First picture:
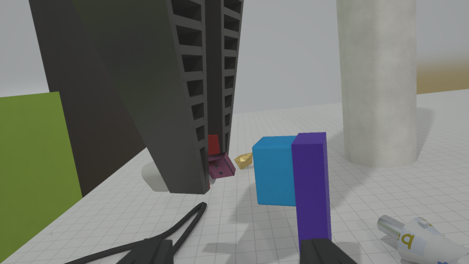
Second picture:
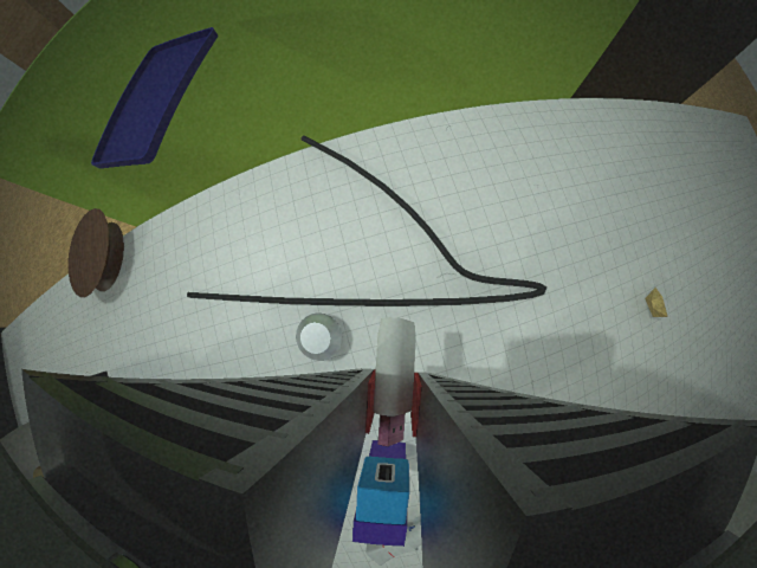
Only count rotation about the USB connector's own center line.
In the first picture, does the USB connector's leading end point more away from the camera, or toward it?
Toward
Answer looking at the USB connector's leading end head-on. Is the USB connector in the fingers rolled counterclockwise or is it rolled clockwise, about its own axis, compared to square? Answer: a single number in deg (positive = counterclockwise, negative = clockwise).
+28
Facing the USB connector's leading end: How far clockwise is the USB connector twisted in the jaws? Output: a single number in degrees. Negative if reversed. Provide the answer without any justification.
-28
